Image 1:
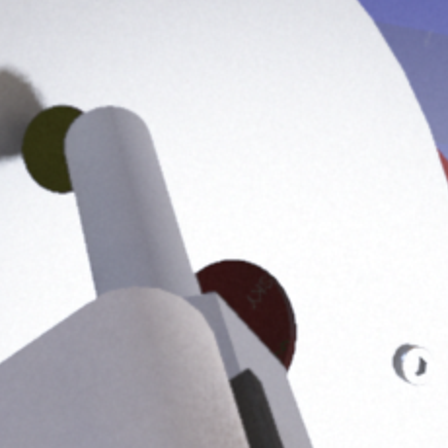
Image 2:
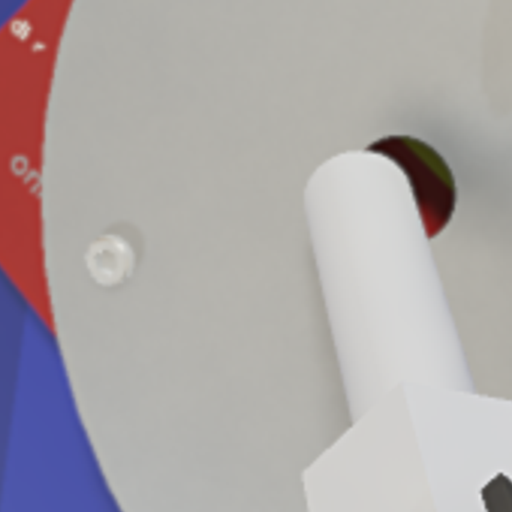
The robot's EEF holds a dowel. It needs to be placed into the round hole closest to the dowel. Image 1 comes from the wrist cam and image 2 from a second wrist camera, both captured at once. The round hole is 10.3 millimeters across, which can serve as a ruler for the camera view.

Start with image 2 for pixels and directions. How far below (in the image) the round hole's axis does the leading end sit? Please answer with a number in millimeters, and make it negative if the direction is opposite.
-1.1
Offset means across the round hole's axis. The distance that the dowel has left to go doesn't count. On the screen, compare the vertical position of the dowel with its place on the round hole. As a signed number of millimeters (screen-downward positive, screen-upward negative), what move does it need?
+1.1 mm
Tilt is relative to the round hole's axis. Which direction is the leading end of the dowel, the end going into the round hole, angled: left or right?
left
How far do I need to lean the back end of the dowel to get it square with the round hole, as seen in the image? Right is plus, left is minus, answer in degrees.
-25°
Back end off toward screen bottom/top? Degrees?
Toward screen bottom, 16°
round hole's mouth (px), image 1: [62, 149]
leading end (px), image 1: [108, 145]
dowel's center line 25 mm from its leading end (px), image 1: [141, 271]
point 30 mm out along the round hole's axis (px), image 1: [182, 168]
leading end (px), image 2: [357, 200]
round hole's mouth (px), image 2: [402, 189]
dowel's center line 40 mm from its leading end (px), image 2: [432, 473]
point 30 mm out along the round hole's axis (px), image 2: [294, 263]
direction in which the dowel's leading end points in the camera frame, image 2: [0.00, -0.28, 0.96]
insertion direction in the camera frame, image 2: [0.44, -0.01, 0.90]
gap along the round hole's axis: 10.4 mm
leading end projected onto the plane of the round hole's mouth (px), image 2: [392, 177]
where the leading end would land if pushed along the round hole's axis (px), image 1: [70, 139]
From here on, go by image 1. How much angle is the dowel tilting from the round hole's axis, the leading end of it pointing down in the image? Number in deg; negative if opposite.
-28
